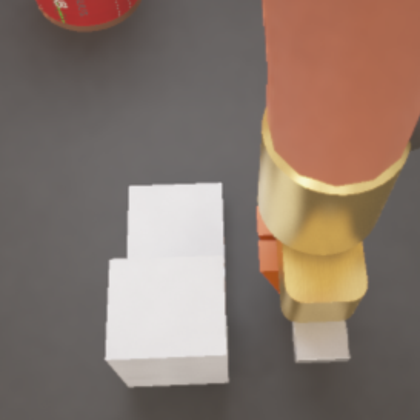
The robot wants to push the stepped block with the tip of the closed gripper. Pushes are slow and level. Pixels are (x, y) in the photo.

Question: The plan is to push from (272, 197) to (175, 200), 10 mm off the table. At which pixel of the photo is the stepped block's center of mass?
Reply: (174, 300)

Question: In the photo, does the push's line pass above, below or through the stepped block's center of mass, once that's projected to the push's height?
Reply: Above it

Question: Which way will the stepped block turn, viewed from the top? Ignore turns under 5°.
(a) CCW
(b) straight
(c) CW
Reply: a
